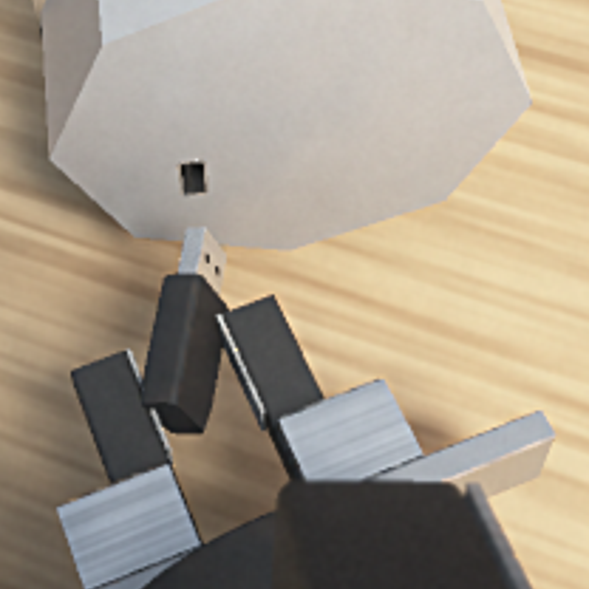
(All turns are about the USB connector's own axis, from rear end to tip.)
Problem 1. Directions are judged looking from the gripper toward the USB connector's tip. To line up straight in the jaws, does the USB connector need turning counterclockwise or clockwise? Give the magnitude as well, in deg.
clockwise, 22°
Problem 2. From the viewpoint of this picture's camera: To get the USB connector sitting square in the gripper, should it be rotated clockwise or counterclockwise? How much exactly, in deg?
clockwise, 22°
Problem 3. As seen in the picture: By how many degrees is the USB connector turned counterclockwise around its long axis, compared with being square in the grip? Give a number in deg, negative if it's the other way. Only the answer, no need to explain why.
22
